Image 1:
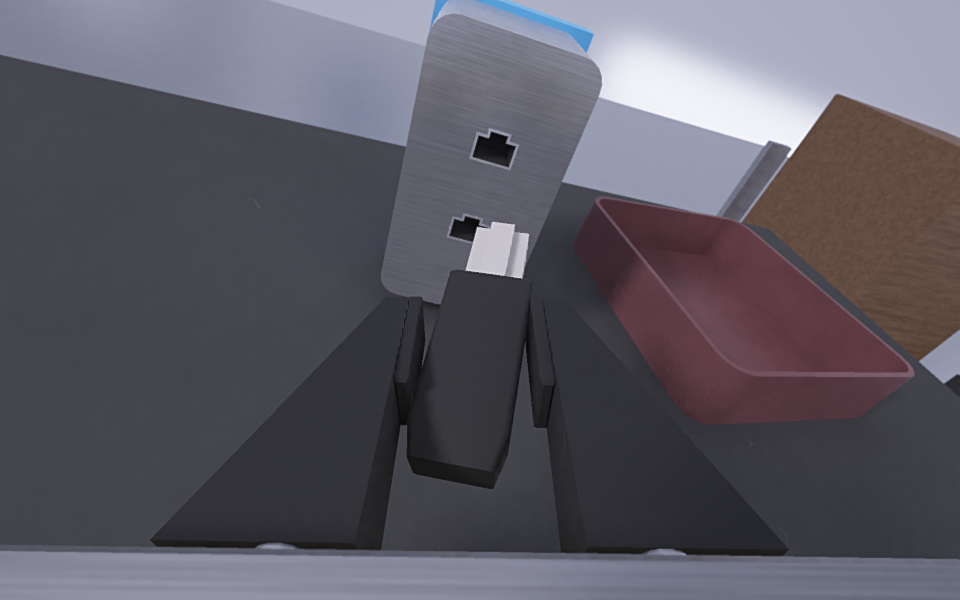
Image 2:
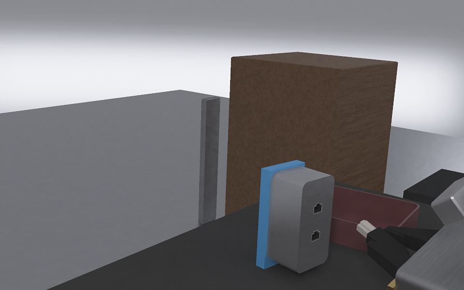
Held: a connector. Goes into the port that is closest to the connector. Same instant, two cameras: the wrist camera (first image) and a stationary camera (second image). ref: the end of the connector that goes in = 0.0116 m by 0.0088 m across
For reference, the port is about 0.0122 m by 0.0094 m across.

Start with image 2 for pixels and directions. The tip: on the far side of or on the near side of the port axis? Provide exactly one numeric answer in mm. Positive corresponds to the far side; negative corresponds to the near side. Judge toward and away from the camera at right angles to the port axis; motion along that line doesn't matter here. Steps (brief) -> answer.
Image 2: tip at [361, 224], port at [317, 209]
Image 1: tip at [502, 240], port at [493, 151]
Let g be the gap along the axis, d the offset away from image 2's camera, and s the offset downward in image 2
s ≈ 0.0 mm
In image 2 it looks 43.2 mm out along the axis: 0.82 g + 0.57 d = 43.2
In image 1 it looks 1.0 mm across the axis (right is positive): 0.71 d - 0.71 s = 1.0
Solving: g = 51.7 mm, d = 1.4 mm
So: 1.4
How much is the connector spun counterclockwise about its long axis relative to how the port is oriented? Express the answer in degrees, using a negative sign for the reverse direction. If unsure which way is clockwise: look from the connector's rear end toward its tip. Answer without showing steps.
15
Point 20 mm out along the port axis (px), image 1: [495, 178]
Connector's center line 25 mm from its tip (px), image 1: [482, 331]
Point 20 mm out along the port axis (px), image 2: [333, 214]
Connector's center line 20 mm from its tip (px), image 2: [376, 237]
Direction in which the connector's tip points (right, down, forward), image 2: [-0.56, -0.49, 0.67]
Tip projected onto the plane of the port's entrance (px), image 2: [318, 209]
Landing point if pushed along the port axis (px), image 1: [497, 154]
